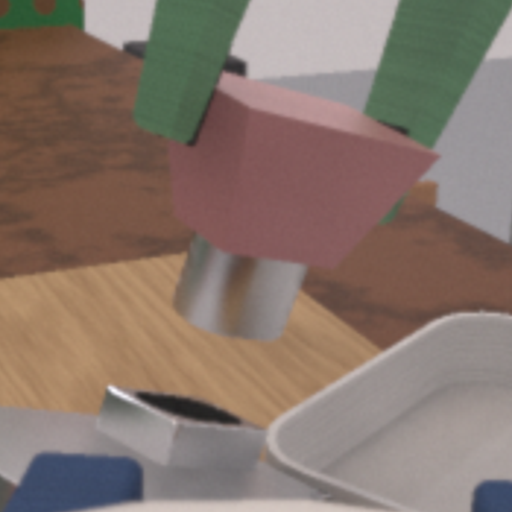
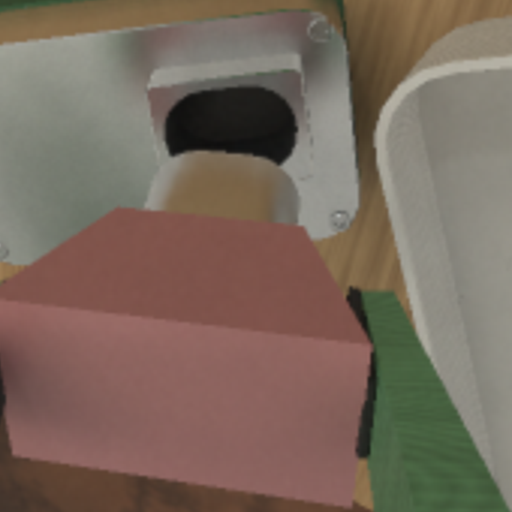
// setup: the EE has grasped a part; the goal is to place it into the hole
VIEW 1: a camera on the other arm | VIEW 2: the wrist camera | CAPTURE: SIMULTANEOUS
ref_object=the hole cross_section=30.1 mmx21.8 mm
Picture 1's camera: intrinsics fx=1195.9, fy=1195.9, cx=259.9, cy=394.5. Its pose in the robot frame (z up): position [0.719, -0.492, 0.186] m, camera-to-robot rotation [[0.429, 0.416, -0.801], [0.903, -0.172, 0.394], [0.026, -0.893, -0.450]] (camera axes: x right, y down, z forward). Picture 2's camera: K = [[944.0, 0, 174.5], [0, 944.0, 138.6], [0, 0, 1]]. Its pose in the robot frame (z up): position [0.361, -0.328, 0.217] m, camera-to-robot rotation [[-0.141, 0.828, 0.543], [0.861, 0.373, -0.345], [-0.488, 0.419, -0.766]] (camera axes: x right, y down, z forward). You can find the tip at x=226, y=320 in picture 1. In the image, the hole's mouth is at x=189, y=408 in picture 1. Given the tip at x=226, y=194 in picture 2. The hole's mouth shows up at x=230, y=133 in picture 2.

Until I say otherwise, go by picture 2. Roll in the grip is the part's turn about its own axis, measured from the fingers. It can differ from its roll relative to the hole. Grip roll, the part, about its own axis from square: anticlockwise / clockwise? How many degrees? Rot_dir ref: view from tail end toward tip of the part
1 deg anticlockwise
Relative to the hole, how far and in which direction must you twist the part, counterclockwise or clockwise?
Twist it 9° counterclockwise.
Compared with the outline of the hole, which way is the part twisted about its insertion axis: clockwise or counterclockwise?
It's twisted clockwise.
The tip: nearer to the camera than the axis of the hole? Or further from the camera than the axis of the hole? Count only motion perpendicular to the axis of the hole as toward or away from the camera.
further
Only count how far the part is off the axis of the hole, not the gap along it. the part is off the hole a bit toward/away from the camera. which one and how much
away, 2.8 mm
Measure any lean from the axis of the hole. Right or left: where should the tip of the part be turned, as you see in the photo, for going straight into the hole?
left
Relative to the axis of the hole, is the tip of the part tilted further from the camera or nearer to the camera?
nearer
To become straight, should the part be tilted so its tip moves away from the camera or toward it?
It should be tilted so its tip moves away from the camera.
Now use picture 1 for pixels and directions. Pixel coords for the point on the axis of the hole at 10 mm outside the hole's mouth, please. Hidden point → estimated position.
x=201, y=370
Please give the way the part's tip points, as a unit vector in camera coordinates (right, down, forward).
[-0.33, 0.88, 0.35]
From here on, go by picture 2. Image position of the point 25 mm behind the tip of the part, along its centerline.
x=205, y=277
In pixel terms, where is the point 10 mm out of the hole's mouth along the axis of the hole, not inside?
x=228, y=151
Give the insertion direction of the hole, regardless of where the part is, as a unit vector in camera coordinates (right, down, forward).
[0.10, -0.41, 0.91]
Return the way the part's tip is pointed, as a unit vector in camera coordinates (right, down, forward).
[0.20, -0.56, 0.80]
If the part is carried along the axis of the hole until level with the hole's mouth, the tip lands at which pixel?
x=232, y=144
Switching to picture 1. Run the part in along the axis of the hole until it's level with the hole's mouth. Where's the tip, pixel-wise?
x=197, y=412
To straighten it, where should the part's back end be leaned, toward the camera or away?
It should be leaned away from the camera.
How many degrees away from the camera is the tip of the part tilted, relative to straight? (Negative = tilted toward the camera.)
12°
